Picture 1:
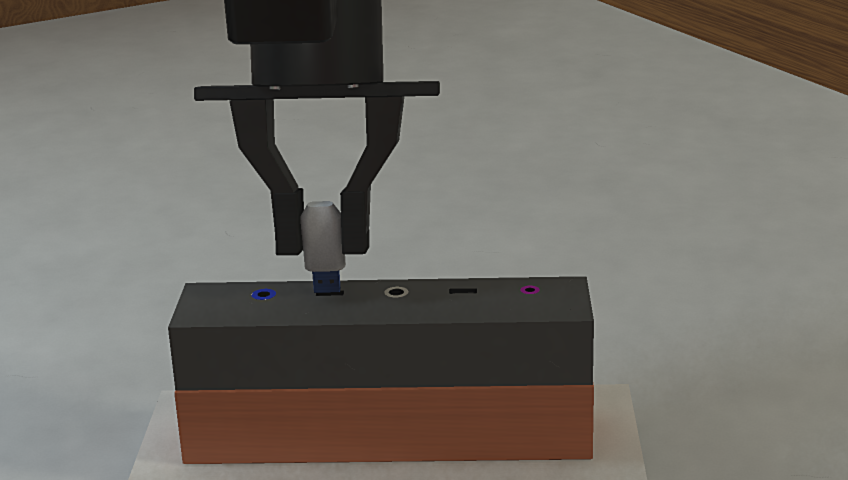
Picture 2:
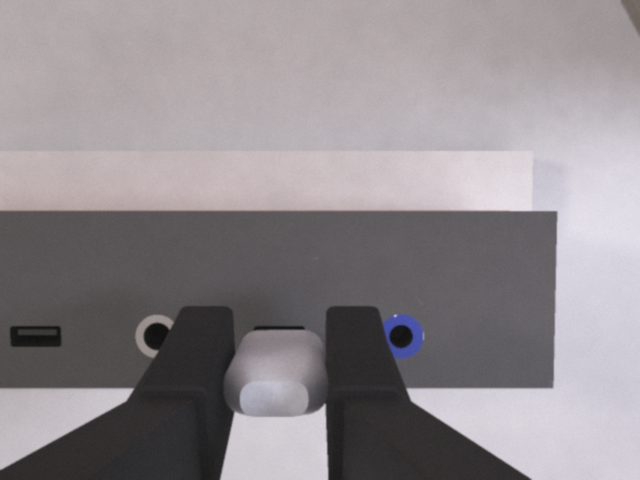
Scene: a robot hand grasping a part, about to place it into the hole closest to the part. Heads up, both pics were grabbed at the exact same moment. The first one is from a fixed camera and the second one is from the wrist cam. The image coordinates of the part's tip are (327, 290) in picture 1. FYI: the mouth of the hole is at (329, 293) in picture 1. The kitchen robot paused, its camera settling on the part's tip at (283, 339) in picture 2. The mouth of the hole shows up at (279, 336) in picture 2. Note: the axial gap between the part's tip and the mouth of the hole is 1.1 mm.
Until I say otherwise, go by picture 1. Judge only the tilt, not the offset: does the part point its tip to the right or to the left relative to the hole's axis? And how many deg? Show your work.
Tip at (327, 290)
30 mm back along its center line: (322, 230)
If it were straight, that would be at (323, 230)
The difference has a component of 1.2 px to the left
At about 2.24 px/mm, that's 1.2 / 2.24 = 0.5 mm
Its back end leans asin(0.5 / 30) = 1° that way, so its tip points to the right
Answer: 1° right
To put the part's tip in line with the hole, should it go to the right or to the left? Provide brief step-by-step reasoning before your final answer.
Tip at (327, 290), hole at (329, 293)
Gap along the axis ≈ 1.1 mm
Pushed straight in, it lands at (327, 292)
Its miss has a component of 2.4 px to the left
Scale that way ≈ 2.19 px/mm
Offset = 2.4 / 2.19 = 1.1 mm
Answer: right
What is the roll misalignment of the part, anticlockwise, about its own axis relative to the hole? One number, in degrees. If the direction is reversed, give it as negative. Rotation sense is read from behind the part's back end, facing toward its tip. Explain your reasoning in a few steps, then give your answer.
Across its tip, its midline runs from (314, 291) to (340, 290)
Matched to the hole, that would run from (314, 291) to (340, 290)
So it's rolled about 0°
Answer: 0
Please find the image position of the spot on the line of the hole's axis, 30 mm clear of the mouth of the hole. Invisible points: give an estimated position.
(326, 233)
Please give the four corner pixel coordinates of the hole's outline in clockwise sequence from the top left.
(316, 290), (344, 290), (343, 295), (315, 296)
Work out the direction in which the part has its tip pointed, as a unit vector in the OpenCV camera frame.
[0.05, 0.91, 0.42]
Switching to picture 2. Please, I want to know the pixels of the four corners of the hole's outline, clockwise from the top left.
(253, 326), (304, 326), (304, 346), (253, 346)
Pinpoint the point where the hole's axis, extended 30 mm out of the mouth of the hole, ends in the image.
(269, 372)
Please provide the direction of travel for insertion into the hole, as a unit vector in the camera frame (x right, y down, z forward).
[0.00, -0.05, 1.00]
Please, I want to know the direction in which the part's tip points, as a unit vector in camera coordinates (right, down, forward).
[-0.02, -0.04, 1.00]
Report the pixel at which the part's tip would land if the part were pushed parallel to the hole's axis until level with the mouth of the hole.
(283, 338)
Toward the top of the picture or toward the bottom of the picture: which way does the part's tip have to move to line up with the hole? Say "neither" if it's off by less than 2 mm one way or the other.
neither
